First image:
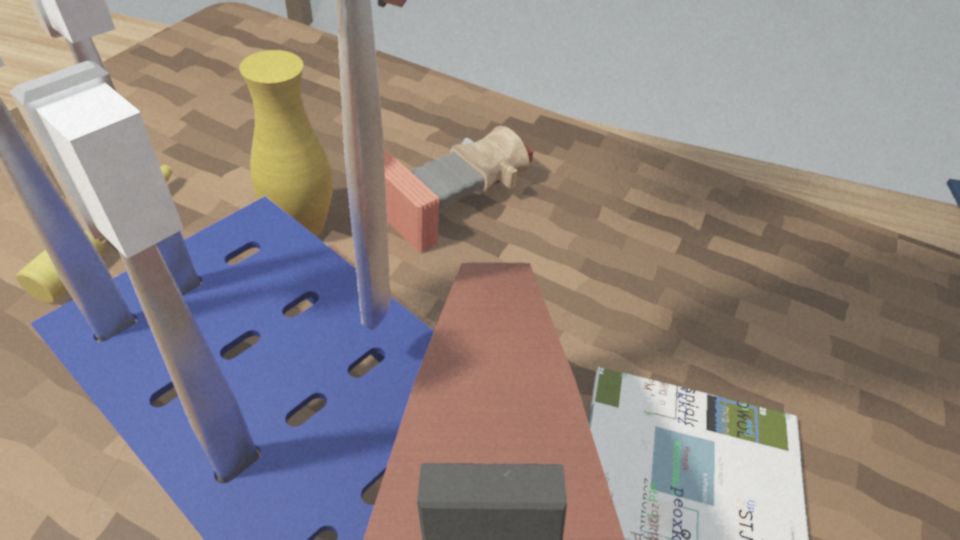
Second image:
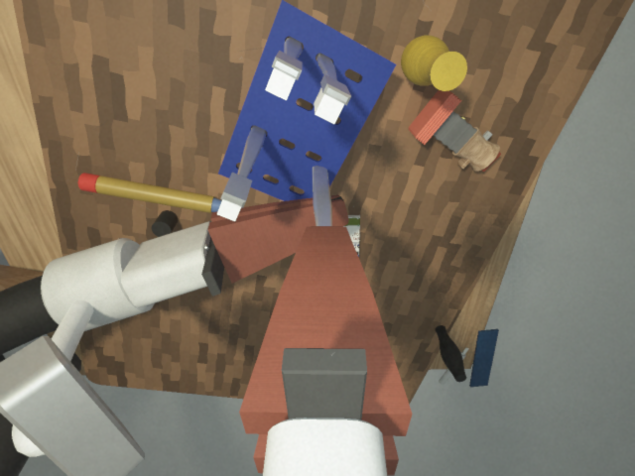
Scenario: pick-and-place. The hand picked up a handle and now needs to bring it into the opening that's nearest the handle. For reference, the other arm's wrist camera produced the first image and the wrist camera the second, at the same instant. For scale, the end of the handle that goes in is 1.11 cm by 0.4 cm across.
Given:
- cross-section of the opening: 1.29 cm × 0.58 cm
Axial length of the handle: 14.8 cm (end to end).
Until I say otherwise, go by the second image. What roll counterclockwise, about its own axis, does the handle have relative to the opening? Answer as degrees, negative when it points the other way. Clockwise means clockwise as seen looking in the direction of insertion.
13.9

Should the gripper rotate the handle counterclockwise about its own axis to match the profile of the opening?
no

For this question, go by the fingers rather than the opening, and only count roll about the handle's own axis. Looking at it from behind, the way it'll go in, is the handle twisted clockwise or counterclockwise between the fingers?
clockwise

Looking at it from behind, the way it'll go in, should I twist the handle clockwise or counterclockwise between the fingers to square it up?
counterclockwise

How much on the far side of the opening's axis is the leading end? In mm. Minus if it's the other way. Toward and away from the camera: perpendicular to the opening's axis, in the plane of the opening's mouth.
2.7

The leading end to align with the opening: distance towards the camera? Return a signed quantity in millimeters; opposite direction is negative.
2.7

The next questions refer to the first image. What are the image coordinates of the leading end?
[376, 321]

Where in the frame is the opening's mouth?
[366, 362]

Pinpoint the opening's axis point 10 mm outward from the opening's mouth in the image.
[364, 342]

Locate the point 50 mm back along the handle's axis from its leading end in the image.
[367, 184]

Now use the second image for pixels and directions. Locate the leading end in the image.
[319, 167]

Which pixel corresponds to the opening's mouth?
[313, 156]

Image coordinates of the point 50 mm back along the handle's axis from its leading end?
[322, 198]

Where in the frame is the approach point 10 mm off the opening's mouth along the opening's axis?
[314, 161]

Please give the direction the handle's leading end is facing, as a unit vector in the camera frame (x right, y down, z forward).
[-0.02, -0.54, 0.84]

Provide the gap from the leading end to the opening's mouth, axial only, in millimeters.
16.3 mm

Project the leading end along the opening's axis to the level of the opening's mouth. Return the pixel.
[318, 159]

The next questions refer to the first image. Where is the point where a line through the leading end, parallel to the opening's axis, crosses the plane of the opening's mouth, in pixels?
[379, 354]

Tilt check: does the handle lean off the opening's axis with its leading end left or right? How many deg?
left, 0.2°
